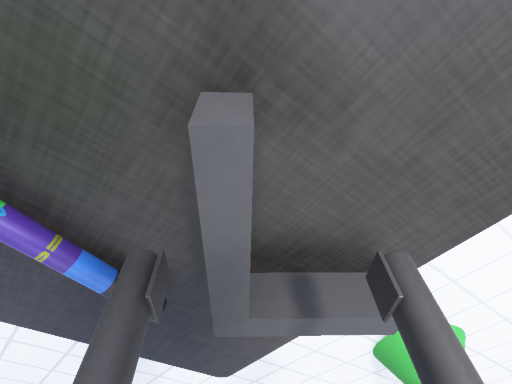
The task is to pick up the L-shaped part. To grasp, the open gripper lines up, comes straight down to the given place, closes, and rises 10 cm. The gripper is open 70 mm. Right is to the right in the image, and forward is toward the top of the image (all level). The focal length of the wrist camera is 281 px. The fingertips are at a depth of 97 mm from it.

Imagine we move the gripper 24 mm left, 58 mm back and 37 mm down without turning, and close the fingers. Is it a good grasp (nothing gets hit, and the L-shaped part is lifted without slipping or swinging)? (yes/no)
yes
